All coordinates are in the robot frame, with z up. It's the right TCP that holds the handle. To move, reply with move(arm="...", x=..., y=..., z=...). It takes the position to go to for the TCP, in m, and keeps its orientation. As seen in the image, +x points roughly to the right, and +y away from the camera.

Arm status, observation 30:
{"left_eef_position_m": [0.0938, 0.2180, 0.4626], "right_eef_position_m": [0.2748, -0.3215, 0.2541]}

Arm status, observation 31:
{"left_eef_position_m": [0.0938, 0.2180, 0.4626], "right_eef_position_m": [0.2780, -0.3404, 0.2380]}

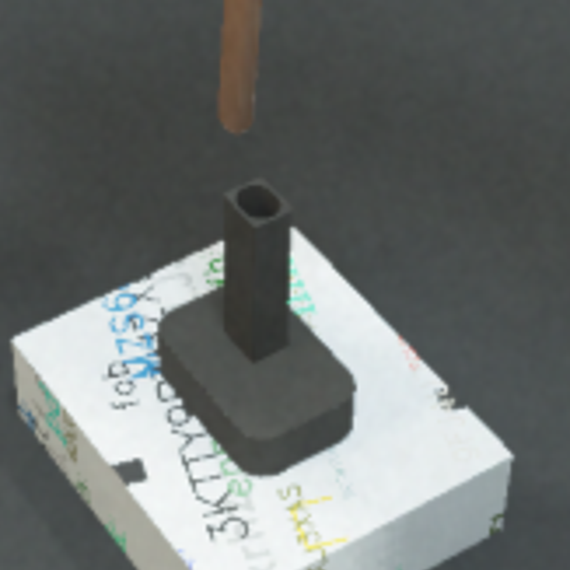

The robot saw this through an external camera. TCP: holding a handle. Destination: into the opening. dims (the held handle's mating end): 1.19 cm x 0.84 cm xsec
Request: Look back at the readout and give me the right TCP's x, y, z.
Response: [0.2780, -0.3404, 0.2380]
